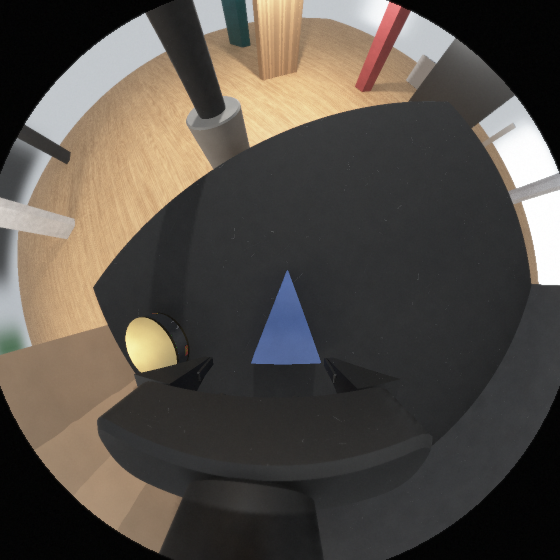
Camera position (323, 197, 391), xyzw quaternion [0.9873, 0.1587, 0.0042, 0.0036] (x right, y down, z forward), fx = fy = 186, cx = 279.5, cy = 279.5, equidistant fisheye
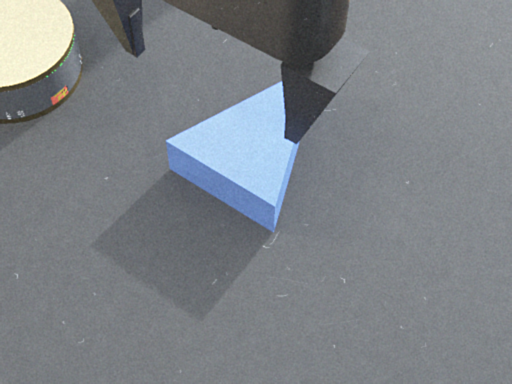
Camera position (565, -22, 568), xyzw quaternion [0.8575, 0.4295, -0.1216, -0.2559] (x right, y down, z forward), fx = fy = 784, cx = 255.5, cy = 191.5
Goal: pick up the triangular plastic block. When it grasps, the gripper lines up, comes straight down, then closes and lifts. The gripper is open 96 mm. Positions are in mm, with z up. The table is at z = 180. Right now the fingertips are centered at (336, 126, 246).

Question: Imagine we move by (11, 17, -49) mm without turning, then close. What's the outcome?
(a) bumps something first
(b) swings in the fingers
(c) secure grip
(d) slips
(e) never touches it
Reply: c

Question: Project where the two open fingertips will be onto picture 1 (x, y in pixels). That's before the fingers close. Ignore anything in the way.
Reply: (240, 332) and (328, 331)

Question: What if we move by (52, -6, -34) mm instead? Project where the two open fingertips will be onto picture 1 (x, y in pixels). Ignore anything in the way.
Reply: (269, 368) and (356, 362)

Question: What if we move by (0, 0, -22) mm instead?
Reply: (220, 351) and (318, 352)

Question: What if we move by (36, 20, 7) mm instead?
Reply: (257, 359) and (371, 352)

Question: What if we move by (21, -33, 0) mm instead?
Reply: (227, 396) and (330, 395)

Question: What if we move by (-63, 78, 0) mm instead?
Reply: (173, 253) and (282, 249)

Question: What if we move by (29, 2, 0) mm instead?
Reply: (244, 370) and (353, 365)

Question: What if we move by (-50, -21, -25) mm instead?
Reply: (175, 348) and (262, 355)

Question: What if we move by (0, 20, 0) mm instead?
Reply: (217, 341) and (332, 341)
